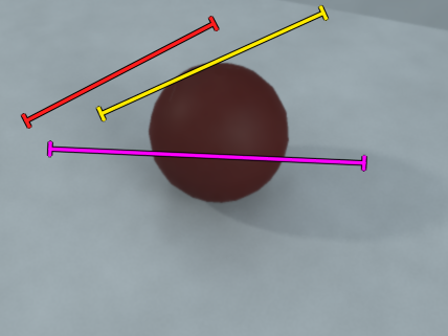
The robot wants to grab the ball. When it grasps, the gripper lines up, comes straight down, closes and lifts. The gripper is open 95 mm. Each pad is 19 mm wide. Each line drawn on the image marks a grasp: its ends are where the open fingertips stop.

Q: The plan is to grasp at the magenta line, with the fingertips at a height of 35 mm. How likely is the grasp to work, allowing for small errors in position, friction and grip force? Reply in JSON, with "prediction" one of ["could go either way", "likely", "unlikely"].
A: {"prediction": "unlikely"}
